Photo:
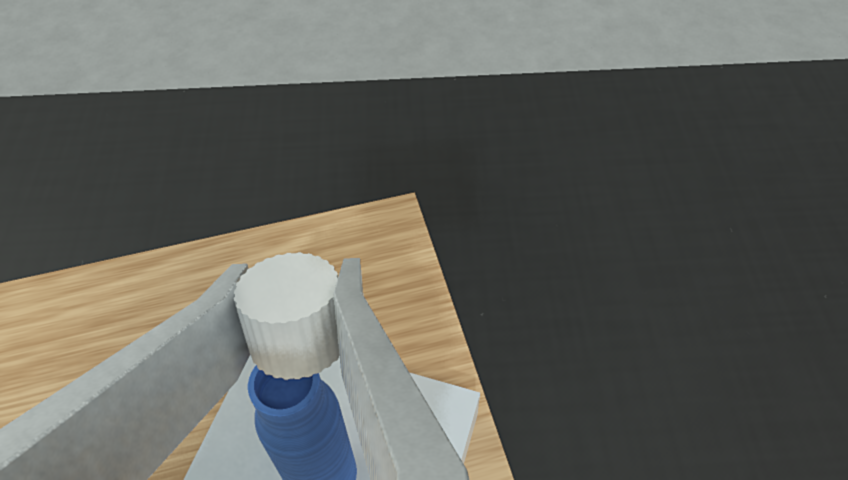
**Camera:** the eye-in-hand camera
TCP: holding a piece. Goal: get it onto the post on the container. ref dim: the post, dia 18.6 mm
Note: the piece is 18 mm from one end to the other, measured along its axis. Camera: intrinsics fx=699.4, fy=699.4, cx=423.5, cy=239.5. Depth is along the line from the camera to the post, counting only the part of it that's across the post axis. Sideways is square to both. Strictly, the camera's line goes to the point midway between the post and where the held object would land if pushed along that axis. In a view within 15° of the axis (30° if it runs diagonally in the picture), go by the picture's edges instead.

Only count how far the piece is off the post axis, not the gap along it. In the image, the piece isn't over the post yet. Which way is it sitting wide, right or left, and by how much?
Right, 7.0 mm
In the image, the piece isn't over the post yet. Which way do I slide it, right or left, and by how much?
Left, 7.0 mm
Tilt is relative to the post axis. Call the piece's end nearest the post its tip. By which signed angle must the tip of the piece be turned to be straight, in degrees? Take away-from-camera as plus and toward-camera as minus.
+15°
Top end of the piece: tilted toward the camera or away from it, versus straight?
Away
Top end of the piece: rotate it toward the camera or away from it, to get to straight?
Toward
